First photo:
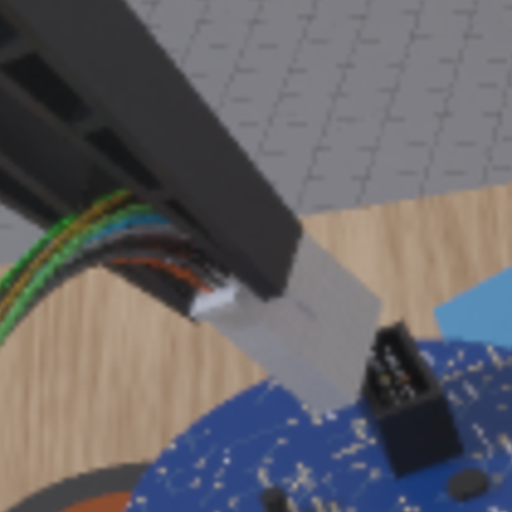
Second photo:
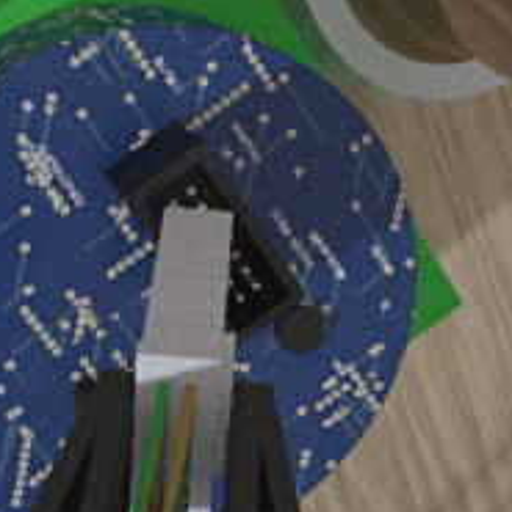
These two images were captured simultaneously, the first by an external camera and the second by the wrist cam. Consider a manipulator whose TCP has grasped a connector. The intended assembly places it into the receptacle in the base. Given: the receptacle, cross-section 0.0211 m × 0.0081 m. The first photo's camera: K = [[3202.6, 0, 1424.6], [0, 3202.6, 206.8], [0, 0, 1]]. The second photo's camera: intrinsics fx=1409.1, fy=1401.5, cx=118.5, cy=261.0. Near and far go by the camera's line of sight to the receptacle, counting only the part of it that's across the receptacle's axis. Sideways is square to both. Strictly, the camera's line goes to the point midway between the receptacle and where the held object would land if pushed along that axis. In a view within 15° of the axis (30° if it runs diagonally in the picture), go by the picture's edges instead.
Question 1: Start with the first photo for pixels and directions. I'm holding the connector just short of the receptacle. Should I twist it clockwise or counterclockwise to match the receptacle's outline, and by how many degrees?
Counterclockwise, 35 degrees.
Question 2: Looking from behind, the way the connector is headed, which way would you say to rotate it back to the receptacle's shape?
Counterclockwise.
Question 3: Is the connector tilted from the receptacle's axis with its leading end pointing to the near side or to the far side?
Far side
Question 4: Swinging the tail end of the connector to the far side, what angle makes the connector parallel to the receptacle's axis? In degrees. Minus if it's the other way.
4
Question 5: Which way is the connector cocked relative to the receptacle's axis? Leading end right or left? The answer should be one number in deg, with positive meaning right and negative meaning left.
24
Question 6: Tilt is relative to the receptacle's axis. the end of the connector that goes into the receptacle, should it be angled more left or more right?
left
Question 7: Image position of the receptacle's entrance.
(389, 366)
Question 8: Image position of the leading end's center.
(352, 359)
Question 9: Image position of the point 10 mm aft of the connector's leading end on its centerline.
(311, 323)
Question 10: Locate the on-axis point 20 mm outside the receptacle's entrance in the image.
(356, 266)
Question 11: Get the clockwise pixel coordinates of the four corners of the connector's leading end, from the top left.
(347, 315), (385, 303), (357, 404), (319, 416)
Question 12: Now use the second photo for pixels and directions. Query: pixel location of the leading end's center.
(194, 284)
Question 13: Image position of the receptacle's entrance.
(219, 249)
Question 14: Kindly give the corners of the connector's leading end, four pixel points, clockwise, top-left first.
(165, 205), (232, 210), (221, 358), (158, 352)
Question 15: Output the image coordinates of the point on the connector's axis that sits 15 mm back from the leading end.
(184, 360)
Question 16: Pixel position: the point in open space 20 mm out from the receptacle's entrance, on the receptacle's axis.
(275, 304)
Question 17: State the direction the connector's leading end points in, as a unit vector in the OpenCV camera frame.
[0.11, -0.53, 0.84]
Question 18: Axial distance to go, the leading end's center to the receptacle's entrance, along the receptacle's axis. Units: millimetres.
3.8 mm
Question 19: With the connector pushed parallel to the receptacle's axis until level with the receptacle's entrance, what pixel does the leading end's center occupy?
(185, 274)
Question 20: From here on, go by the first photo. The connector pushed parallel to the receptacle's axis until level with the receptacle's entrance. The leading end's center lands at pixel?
(358, 378)
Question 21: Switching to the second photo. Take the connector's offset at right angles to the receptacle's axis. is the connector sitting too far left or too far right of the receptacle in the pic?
too far left
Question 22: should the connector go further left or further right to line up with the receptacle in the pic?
further right
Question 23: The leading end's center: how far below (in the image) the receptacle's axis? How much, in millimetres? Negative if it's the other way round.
2.8
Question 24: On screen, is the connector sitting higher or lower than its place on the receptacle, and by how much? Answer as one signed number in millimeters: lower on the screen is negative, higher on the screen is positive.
-2.8 mm
